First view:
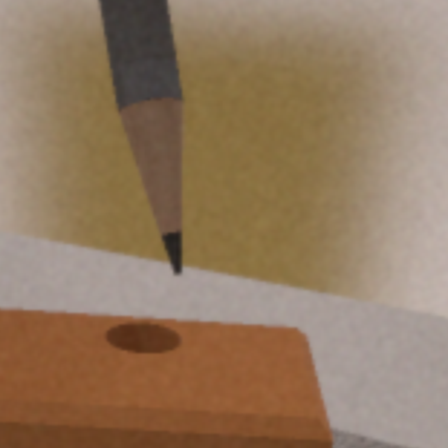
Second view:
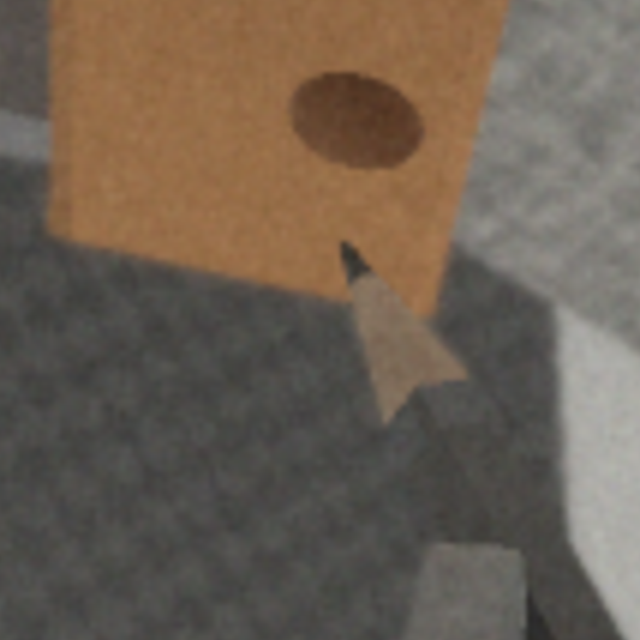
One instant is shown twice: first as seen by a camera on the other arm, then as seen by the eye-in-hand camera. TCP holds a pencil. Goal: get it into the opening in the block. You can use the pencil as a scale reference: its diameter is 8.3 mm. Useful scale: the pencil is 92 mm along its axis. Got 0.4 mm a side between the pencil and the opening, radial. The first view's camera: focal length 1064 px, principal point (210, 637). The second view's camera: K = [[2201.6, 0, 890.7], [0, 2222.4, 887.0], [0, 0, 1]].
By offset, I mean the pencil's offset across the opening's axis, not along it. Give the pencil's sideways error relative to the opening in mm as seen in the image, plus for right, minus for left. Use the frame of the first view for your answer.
+3.6 mm
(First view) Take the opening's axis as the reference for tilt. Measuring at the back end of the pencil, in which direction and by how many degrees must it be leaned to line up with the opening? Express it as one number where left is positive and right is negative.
-13°
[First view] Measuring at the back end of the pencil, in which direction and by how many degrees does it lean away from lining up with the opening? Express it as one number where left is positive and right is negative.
+13°
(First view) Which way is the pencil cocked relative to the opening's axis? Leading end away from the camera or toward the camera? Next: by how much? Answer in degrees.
25° toward
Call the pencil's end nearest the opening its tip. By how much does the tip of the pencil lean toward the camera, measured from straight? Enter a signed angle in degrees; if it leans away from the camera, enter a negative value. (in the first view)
25°
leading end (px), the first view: (178, 274)
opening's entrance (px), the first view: (143, 337)
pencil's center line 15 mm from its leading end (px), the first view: (155, 133)
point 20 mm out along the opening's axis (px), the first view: (151, 157)
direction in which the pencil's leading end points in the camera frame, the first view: [0.16, 0.96, 0.23]
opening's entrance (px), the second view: (356, 122)
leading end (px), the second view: (344, 246)
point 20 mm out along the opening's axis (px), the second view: (323, 361)
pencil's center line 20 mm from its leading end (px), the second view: (454, 449)
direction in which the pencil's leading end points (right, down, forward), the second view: [-0.46, -0.77, 0.44]
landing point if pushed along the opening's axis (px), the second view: (356, 160)
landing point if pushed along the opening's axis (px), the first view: (174, 338)
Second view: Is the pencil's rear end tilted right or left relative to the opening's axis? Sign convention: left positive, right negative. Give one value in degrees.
-25
